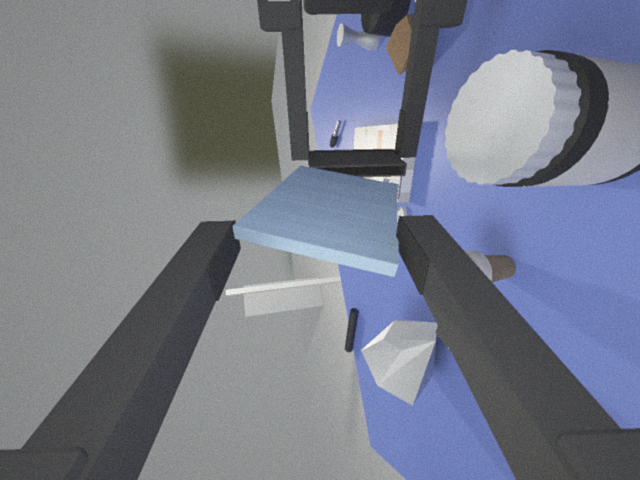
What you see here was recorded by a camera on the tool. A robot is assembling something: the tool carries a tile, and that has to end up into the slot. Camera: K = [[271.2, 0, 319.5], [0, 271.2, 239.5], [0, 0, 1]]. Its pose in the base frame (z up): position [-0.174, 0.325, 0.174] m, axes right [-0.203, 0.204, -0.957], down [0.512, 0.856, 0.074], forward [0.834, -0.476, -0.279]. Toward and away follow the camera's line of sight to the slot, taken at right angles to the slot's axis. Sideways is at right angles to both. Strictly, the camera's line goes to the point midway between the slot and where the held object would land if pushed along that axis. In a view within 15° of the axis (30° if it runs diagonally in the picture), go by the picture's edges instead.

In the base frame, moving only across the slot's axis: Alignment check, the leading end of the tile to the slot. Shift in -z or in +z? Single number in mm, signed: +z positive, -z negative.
-7.8
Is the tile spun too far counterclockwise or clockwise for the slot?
Clockwise
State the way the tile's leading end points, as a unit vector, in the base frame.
[0.40, -0.77, -0.49]
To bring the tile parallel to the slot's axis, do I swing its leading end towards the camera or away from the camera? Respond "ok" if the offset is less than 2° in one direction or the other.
Towards
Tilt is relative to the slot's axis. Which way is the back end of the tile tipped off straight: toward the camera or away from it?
The back end is tipped toward the camera.
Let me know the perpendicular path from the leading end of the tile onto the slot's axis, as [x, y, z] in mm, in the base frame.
[-2.8, 0.9, -7.8]
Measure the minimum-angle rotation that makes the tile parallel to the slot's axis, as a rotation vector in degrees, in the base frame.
[-13, -7, 1]
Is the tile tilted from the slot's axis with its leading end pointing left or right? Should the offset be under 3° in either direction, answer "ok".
Right
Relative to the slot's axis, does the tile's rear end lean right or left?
Left
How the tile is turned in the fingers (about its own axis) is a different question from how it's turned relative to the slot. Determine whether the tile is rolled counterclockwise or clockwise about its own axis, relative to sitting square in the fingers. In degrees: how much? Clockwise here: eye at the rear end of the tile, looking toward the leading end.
8° clockwise
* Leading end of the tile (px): (346, 178)
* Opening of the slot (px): (357, 171)
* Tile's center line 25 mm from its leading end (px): (339, 192)
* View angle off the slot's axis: 18°
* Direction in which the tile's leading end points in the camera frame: [0.23, -0.49, 0.84]
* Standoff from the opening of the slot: 10.7 mm
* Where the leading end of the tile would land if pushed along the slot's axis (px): (344, 173)
